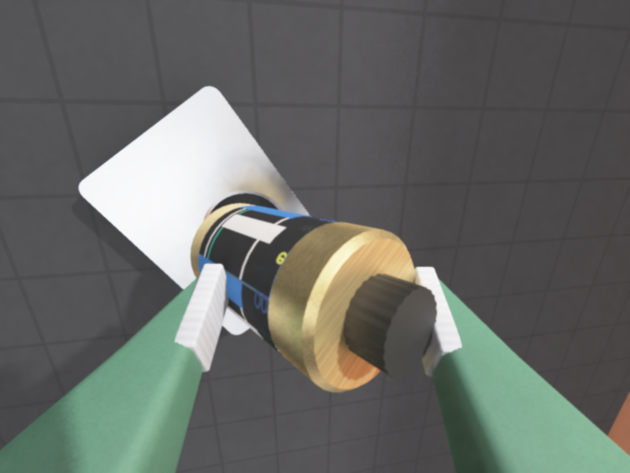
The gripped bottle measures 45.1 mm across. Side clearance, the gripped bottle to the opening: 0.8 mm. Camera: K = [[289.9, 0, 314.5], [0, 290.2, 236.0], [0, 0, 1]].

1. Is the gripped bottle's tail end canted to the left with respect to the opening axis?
no

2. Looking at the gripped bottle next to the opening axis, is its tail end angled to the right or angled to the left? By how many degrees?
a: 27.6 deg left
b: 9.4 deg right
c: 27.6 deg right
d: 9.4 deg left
c

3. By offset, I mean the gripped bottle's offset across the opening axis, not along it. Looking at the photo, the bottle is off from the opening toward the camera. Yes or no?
Yes

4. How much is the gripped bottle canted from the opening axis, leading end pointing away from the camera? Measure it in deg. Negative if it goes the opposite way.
13.0

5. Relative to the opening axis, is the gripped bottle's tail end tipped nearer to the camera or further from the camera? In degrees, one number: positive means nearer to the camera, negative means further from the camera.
13.0

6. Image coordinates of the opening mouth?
(246, 232)

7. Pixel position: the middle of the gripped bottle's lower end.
(237, 250)

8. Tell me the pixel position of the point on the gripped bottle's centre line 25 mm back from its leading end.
(264, 263)

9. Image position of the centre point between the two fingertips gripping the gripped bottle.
(318, 280)

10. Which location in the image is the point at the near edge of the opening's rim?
(252, 194)

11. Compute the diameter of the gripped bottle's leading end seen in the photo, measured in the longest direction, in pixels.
87 px

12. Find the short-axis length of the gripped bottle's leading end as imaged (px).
77 px

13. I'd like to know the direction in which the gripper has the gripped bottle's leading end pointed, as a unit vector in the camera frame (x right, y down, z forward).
[-0.64, -0.17, 0.75]

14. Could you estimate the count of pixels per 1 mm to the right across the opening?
1.7

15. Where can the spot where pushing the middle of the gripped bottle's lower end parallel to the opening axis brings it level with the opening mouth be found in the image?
(241, 227)
